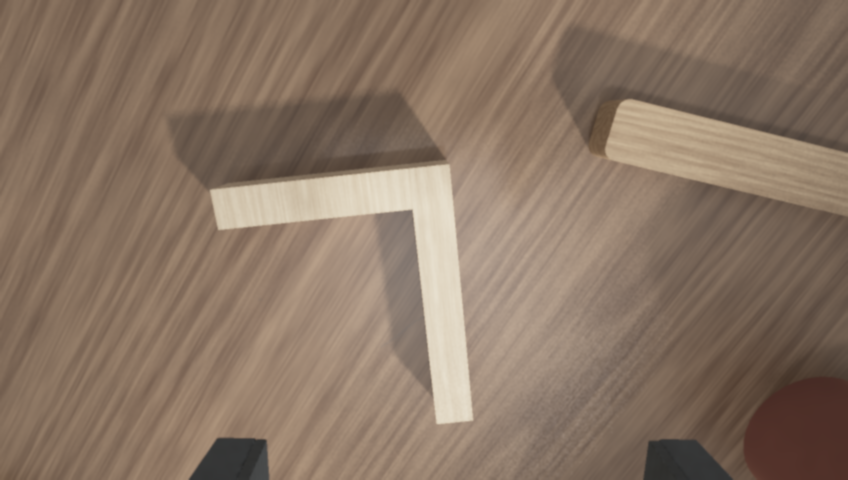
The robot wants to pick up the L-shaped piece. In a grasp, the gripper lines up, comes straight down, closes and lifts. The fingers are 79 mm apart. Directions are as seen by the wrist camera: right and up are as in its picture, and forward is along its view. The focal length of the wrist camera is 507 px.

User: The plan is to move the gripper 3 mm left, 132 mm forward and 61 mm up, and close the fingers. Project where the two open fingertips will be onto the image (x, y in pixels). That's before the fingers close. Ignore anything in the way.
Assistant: [349, 215] and [516, 217]

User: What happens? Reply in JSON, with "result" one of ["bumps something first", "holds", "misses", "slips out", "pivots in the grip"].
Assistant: {"result": "bumps something first"}
